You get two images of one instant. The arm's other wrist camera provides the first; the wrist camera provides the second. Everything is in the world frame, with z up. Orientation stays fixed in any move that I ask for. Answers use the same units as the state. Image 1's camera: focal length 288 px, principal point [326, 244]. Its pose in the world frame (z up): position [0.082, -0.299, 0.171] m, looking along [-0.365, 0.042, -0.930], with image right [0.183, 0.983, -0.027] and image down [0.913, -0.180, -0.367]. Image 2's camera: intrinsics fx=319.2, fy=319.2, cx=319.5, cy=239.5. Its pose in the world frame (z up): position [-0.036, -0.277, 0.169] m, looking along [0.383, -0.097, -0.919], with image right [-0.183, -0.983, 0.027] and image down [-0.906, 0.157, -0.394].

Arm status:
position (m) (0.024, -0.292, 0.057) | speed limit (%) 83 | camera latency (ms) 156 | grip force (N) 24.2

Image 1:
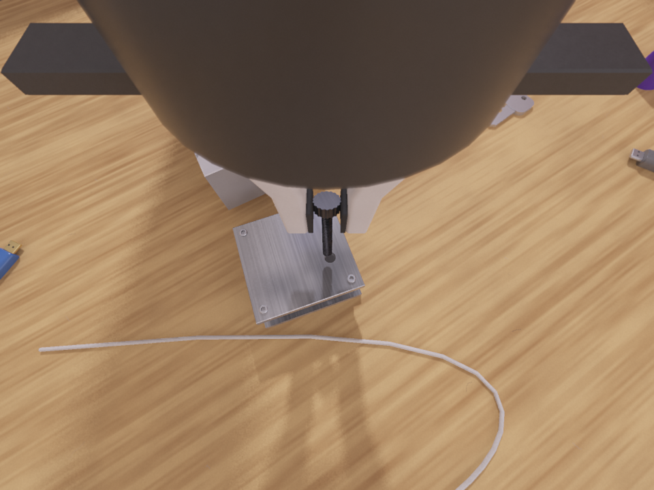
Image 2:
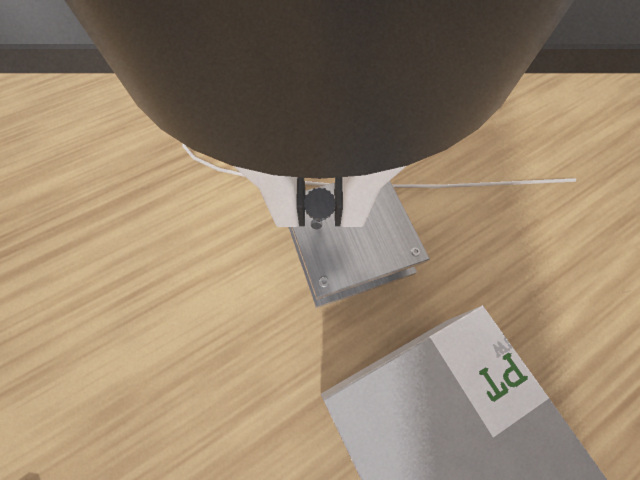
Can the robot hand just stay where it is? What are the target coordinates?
(0.024, -0.292, 0.057)
